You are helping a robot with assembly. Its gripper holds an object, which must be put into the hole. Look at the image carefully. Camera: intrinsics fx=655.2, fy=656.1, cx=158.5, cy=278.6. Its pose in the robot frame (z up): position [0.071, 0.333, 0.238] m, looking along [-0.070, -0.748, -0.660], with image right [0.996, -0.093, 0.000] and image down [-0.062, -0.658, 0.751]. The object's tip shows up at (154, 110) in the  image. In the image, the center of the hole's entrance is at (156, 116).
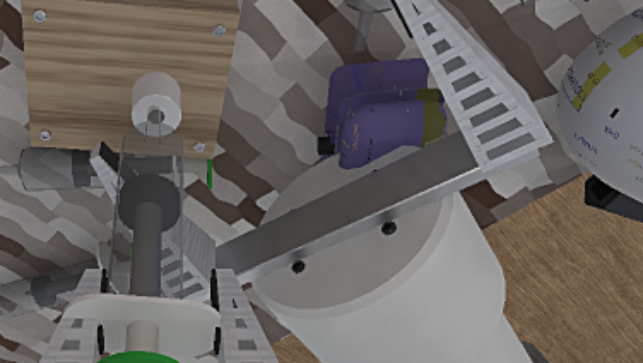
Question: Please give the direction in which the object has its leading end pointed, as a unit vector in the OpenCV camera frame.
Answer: [0.03, -0.76, 0.65]

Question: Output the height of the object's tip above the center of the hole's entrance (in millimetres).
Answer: 2.9

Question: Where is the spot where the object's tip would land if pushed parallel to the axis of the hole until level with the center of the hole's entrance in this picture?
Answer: (154, 105)

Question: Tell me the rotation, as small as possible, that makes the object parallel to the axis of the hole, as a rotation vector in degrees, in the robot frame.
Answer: [0, 2, 0]

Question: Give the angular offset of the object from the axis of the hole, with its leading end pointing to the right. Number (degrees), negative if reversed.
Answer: 1.5

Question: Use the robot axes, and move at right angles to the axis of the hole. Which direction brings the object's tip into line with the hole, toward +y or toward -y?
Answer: -y

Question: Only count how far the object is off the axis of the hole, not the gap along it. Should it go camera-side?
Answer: No.

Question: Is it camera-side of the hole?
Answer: Yes.
